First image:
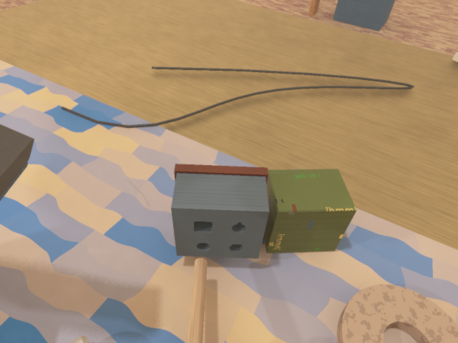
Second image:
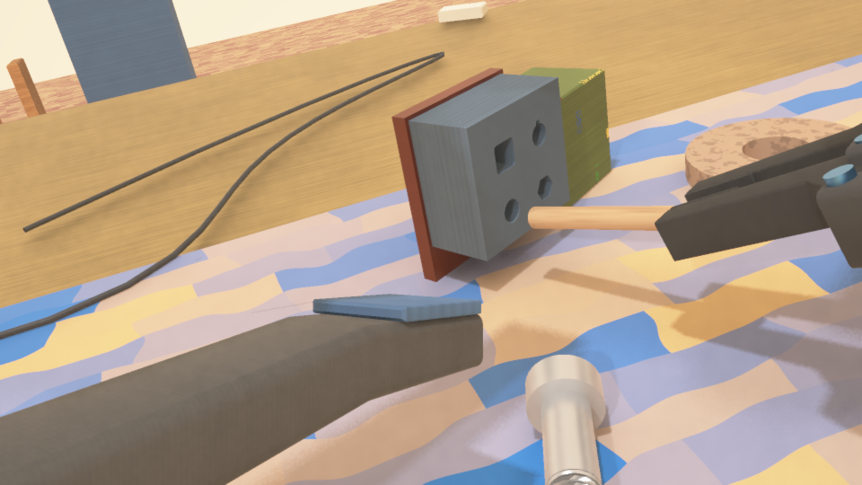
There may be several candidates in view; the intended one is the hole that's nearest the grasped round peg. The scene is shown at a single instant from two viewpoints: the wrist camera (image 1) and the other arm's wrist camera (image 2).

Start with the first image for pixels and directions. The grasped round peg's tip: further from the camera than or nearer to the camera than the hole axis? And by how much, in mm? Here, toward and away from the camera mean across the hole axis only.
0.3 mm further

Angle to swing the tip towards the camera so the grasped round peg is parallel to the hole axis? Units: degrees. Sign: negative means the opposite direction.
11

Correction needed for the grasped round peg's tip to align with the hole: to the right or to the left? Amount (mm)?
0.6 mm right
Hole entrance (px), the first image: (203, 246)
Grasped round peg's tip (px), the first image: (201, 262)
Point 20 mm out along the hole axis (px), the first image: (200, 288)
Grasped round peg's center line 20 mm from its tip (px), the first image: (197, 302)
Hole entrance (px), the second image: (512, 210)
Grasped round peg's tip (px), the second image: (534, 217)
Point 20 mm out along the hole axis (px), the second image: (576, 224)
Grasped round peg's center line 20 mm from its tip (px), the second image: (599, 217)
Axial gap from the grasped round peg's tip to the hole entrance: 7.7 mm
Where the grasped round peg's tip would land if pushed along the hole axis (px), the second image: (511, 212)
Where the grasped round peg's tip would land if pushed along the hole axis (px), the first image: (202, 247)
